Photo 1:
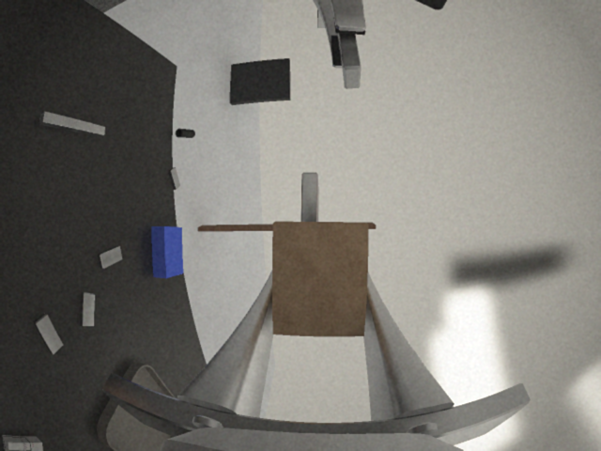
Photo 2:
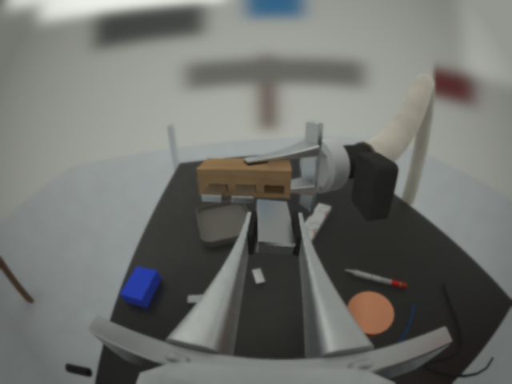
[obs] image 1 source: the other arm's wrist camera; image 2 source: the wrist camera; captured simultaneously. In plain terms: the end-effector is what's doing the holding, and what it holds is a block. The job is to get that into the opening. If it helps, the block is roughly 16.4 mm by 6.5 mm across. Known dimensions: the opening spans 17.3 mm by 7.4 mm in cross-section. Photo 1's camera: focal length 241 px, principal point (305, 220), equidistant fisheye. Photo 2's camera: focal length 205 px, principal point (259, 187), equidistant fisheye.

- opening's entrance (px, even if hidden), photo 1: (306, 224)
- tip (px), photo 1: (352, 79)
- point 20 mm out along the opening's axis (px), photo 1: (307, 162)
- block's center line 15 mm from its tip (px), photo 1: (348, 50)
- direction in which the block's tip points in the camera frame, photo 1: [0.04, 1.00, 0.02]
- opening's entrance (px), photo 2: (274, 189)
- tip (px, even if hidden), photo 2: (271, 204)
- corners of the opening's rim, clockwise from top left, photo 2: (264, 185), (285, 185), (284, 193), (263, 193)
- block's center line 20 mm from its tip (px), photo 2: (273, 226)
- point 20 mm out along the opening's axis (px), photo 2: (274, 201)
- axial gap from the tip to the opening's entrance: 55 mm
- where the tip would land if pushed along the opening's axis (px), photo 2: (272, 170)
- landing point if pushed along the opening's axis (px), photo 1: (358, 224)

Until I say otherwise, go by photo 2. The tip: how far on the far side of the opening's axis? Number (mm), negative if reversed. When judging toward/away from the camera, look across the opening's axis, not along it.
-17

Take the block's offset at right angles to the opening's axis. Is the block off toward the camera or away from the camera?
toward the camera

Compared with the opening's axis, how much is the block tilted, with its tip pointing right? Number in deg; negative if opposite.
-5

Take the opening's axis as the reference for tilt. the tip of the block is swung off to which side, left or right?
left

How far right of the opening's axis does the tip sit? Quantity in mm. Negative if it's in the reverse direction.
-2

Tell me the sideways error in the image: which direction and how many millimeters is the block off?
Left, 2 mm

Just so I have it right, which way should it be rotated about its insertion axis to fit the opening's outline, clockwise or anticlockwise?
Anticlockwise

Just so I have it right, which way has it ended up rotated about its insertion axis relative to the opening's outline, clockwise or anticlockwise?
Clockwise

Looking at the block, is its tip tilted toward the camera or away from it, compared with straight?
toward

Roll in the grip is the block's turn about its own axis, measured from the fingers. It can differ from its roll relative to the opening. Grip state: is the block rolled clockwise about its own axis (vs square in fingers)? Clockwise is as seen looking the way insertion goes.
yes

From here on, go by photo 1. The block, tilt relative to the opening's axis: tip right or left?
right

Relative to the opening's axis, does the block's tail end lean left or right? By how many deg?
left, 2 degrees
